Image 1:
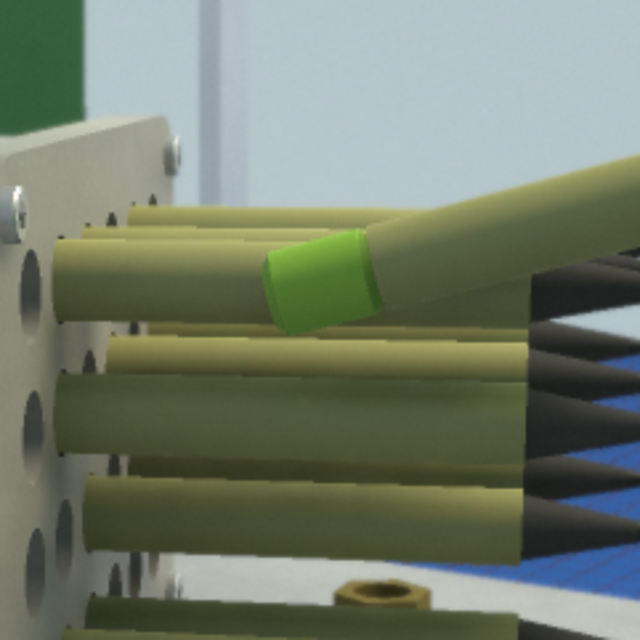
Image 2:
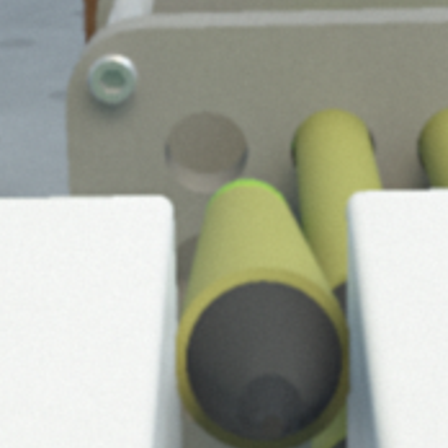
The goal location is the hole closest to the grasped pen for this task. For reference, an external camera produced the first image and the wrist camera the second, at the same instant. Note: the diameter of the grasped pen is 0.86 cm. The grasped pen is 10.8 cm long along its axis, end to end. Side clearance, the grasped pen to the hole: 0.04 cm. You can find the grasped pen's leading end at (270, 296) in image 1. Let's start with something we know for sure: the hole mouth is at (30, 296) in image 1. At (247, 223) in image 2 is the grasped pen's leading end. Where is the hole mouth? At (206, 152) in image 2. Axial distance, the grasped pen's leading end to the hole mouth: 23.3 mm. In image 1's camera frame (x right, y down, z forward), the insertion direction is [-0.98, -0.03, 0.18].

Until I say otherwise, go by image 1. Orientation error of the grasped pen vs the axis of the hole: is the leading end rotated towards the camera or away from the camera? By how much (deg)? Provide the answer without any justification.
1° away
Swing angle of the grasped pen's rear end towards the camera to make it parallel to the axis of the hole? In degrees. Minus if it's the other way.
-1
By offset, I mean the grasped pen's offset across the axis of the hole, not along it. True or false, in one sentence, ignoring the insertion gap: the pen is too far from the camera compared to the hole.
True, it is too far from the camera.
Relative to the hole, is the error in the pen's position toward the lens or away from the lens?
Away from the lens
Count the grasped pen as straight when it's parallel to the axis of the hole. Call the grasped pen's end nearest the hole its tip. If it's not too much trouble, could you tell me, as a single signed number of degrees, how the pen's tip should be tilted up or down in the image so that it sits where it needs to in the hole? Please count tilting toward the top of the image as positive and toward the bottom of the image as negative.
+15°
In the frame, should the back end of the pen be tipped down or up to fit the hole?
down
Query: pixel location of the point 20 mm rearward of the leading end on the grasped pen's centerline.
(470, 244)
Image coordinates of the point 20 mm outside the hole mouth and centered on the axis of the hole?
(231, 299)
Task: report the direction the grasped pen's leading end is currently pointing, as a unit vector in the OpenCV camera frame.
[-0.95, 0.23, 0.22]
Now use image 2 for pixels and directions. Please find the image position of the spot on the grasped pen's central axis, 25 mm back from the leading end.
(249, 243)
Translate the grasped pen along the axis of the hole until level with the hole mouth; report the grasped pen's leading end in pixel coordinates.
(246, 153)
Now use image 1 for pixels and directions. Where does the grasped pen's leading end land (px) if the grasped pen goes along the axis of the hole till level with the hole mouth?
(40, 293)
